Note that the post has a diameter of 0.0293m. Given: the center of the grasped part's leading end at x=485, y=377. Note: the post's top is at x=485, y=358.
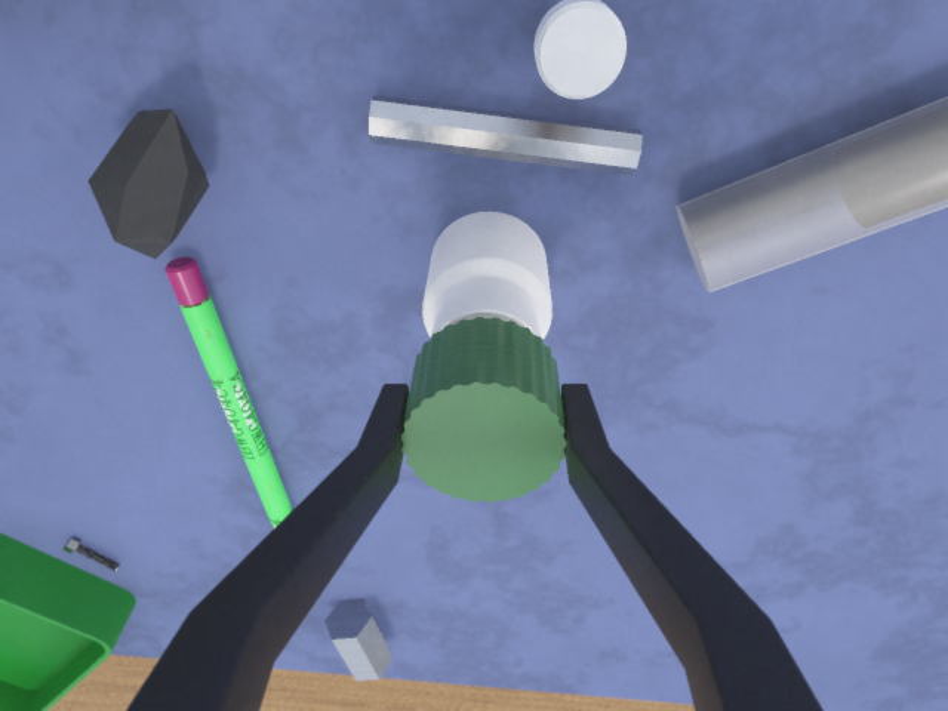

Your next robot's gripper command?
It's lined up and straight, so push it straight on.
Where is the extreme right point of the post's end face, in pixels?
x=540, y=360
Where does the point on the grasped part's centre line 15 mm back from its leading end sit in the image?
x=484, y=418
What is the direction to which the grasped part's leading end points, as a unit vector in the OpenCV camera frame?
[0.03, -0.59, 0.81]
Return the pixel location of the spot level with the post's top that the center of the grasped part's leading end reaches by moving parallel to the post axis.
x=486, y=359
